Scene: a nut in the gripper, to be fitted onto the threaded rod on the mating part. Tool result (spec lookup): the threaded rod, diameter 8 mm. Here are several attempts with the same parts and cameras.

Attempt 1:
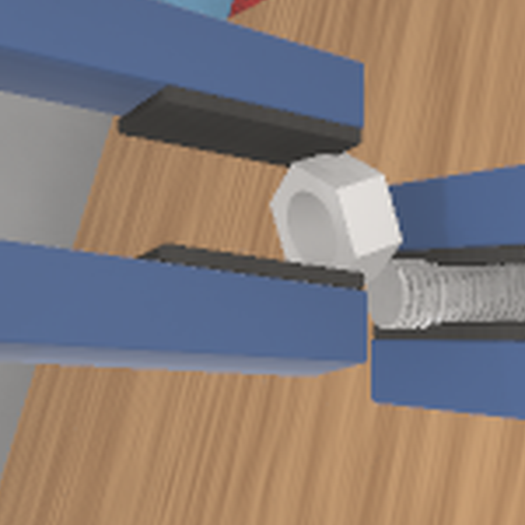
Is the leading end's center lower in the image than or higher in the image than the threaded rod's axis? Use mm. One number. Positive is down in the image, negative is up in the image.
-9
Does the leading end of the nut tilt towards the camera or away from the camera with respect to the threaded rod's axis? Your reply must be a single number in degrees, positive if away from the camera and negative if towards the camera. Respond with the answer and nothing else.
+3
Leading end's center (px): (359, 213)
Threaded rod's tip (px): (383, 294)
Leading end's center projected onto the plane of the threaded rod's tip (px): (375, 214)
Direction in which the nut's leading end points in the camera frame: [0.74, -0.30, 0.60]

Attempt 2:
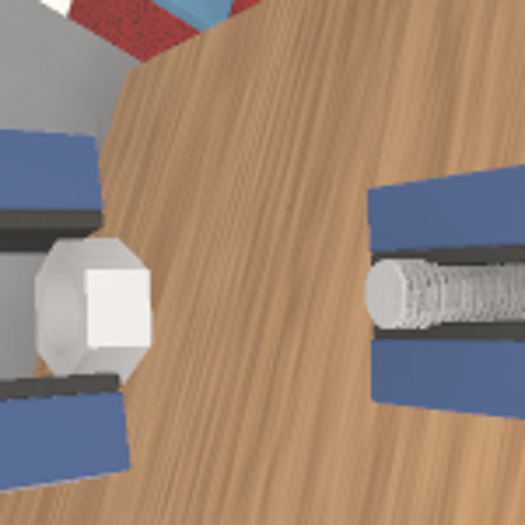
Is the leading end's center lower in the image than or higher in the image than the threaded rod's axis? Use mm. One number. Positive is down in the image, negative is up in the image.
+1
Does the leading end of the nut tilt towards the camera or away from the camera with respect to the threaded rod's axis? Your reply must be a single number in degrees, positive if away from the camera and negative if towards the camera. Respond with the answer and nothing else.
0
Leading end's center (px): (124, 310)
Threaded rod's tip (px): (383, 294)
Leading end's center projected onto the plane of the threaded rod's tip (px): (352, 303)
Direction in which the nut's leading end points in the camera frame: [0.80, -0.02, 0.60]

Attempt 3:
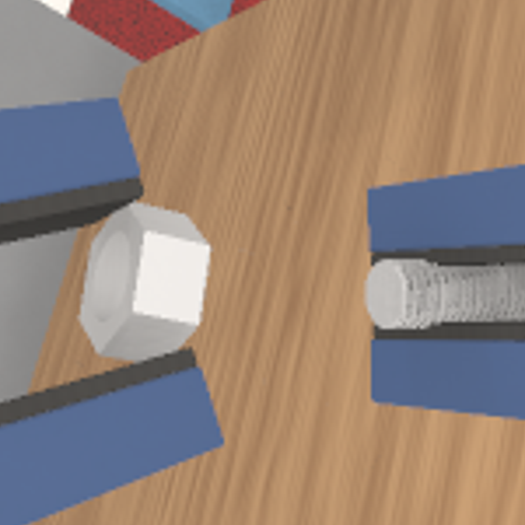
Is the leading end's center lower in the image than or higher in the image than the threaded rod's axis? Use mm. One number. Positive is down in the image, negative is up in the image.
-1
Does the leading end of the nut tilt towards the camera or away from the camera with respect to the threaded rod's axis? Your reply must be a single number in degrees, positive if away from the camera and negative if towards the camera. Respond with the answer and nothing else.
-3
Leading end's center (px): (177, 290)
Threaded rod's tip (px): (383, 294)
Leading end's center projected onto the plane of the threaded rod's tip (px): (408, 284)
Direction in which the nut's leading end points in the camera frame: [0.81, 0.18, 0.55]

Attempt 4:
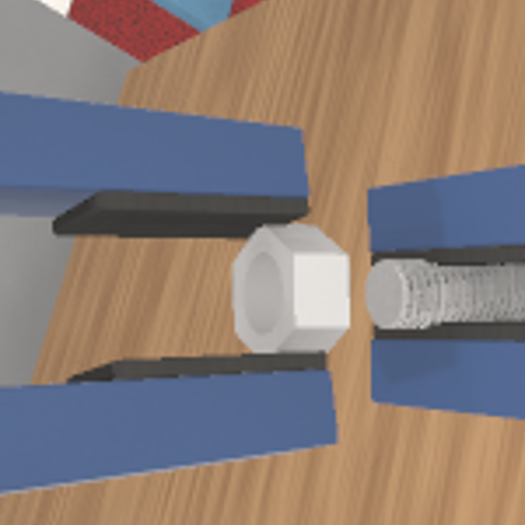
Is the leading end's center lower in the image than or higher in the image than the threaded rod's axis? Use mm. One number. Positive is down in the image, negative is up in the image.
0
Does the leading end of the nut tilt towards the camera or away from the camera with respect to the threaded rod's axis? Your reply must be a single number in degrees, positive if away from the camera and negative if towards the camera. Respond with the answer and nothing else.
-1
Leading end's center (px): (318, 294)
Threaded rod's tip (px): (383, 294)
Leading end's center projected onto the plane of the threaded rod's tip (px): (383, 292)
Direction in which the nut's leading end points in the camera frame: [0.81, 0.00, 0.58]

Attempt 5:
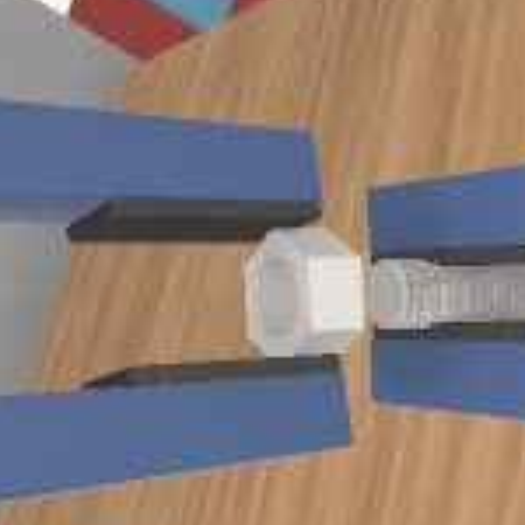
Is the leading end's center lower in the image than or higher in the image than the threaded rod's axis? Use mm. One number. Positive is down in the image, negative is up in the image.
0
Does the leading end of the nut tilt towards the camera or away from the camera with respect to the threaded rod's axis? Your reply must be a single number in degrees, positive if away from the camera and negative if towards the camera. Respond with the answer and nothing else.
0
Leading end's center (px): (330, 296)
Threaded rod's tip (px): (383, 294)
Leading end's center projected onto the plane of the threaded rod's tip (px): (383, 294)
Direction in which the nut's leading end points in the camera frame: [0.80, -0.03, 0.60]

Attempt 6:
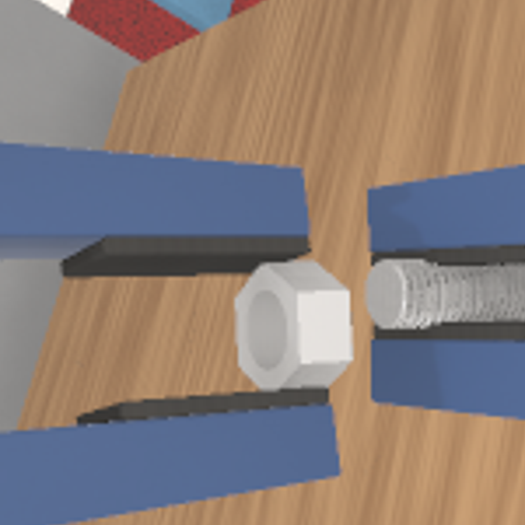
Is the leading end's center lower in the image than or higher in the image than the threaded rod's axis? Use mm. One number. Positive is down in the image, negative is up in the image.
+3
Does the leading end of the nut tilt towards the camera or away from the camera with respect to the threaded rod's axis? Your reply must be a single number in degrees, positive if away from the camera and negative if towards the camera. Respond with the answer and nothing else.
0
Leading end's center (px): (320, 327)
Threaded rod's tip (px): (383, 294)
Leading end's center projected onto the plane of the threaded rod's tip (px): (368, 325)
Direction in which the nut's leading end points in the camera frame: [0.80, -0.03, 0.60]

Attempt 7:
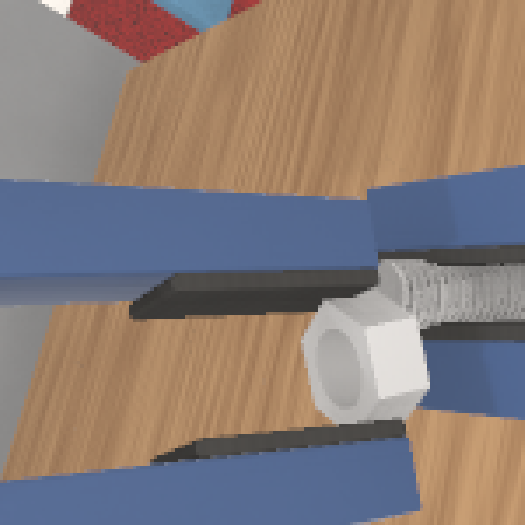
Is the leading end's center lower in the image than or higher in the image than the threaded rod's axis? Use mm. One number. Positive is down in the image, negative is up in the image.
+7
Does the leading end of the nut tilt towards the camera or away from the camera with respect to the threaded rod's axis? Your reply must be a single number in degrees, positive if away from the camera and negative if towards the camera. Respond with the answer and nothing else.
-2
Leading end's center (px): (391, 356)
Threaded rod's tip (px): (383, 294)
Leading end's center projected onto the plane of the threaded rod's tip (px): (405, 355)
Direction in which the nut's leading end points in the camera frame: [0.80, -0.17, 0.57]

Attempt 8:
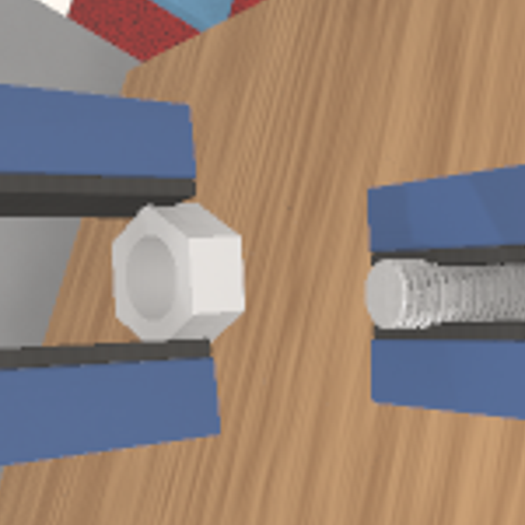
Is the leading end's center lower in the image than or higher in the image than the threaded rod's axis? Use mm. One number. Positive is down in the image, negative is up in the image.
-2
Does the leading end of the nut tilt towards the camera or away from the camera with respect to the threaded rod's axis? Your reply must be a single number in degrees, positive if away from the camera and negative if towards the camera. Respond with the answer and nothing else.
+10
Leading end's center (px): (204, 275)
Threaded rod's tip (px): (383, 294)
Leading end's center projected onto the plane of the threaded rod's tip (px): (365, 272)
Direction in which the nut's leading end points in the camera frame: [0.68, -0.06, 0.73]
